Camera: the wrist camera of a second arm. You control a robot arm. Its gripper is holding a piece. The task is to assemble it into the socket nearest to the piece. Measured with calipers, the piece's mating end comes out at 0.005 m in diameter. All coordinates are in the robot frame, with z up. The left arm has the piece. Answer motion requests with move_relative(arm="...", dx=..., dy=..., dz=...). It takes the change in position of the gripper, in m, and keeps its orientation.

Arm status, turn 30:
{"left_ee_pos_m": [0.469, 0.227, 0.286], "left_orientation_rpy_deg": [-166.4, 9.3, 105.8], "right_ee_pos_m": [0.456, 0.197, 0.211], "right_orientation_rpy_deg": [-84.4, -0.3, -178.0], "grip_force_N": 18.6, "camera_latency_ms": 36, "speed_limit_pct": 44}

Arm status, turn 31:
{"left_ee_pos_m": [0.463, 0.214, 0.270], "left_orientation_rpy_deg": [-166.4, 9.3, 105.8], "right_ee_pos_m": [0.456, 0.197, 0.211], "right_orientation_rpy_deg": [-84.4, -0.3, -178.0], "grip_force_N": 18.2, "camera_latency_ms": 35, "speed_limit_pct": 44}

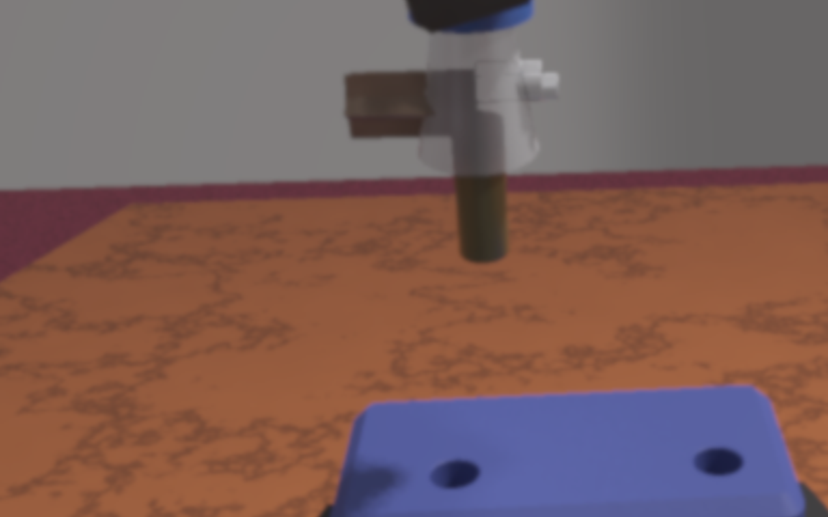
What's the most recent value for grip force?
18.2 N
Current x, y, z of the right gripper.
[0.456, 0.197, 0.211]
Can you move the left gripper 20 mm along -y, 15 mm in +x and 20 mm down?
move_relative(arm="left", dx=0.015, dy=-0.020, dz=-0.020)
